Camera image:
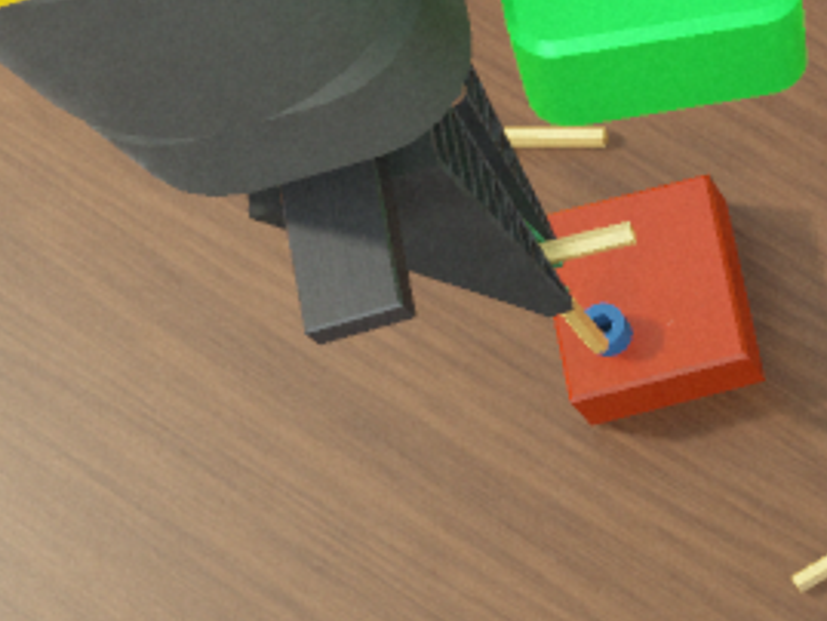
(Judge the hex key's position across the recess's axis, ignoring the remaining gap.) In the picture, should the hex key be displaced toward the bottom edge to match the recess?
No

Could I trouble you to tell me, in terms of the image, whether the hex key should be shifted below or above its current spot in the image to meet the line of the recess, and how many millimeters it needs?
Above, 6.7 mm

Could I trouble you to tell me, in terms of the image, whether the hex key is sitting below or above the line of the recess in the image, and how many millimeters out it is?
Below, 6.7 mm

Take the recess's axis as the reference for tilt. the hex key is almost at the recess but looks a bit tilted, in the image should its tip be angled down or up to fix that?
its tip should be angled down.

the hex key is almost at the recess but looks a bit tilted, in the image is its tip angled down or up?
its tip is angled up.

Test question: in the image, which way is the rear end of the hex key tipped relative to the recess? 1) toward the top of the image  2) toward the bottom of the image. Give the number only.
2

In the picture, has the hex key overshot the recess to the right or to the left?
It has overshot to the right.

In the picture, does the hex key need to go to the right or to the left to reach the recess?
It needs to go to the left.

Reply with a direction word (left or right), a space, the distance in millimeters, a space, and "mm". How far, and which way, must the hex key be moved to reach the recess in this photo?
left 2.1 mm

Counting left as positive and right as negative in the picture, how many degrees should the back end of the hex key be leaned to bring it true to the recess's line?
4°
